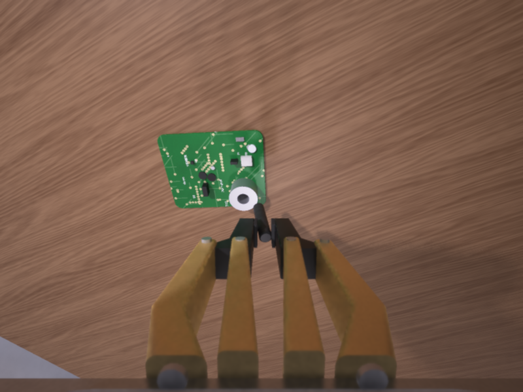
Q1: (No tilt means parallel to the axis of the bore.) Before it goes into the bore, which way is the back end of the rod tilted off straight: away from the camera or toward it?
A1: The back end is tilted 6.4° toward the camera.
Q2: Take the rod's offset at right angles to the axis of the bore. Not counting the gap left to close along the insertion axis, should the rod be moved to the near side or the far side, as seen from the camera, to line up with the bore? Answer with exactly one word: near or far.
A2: far
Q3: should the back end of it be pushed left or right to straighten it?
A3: left
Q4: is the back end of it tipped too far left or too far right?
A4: right
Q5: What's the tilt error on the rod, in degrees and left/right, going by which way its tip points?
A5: 7.2° left
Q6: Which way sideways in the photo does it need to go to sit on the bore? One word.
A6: left
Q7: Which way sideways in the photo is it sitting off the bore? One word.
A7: right
